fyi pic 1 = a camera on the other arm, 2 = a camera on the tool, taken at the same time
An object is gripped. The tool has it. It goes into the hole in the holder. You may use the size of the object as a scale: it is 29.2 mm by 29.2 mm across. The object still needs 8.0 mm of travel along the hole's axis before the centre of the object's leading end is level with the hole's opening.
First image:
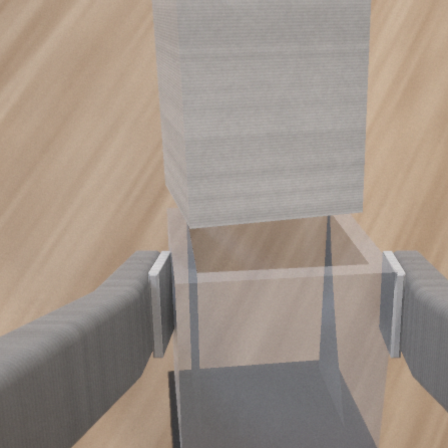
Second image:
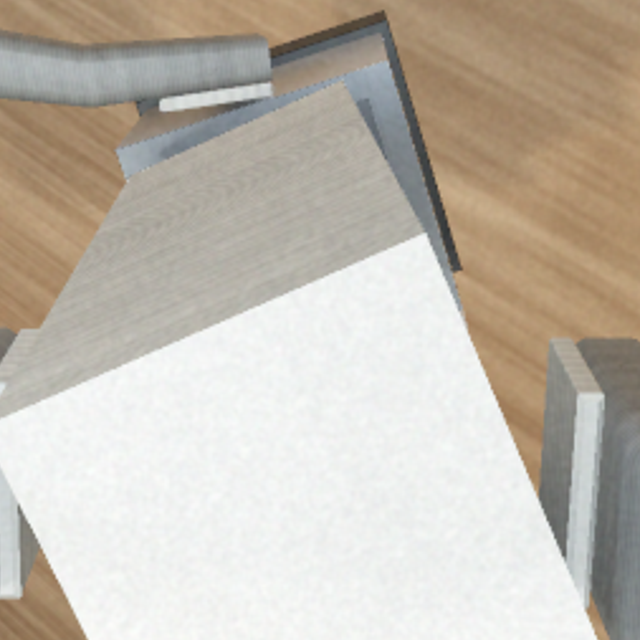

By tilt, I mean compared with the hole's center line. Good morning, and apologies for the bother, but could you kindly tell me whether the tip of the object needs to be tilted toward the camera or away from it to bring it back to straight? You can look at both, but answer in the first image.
Away
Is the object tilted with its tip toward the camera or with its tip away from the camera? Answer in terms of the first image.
It's tilted 2.5° with its tip toward the camera.
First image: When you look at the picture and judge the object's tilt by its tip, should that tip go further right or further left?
The tip should go further left.
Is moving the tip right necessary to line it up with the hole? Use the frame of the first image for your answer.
Yes
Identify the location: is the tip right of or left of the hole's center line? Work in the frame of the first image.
Left
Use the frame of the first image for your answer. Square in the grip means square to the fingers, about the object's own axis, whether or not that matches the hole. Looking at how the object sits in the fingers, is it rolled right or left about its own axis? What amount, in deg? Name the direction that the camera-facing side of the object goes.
Right, 24.8 degrees
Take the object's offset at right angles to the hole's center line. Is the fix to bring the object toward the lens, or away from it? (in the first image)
Away from the lens, 0.9 mm.
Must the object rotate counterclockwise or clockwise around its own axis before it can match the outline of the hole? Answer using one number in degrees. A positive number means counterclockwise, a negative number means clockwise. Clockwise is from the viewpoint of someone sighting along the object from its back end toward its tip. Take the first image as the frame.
-5.9
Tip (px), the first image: (256, 197)
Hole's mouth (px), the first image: (270, 236)
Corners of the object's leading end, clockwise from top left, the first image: (165, 184), (307, 173), (362, 212), (190, 228)
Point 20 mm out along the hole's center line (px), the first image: (272, 130)
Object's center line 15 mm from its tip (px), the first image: (254, 113)
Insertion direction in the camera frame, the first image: [-0.02, 0.90, 0.43]
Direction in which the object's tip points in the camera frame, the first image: [0.01, 0.92, 0.39]
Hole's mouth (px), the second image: (294, 240)
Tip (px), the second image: (282, 233)
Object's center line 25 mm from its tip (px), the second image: (284, 269)
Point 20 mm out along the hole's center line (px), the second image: (290, 273)
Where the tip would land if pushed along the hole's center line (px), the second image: (284, 221)
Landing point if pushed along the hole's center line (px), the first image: (256, 238)
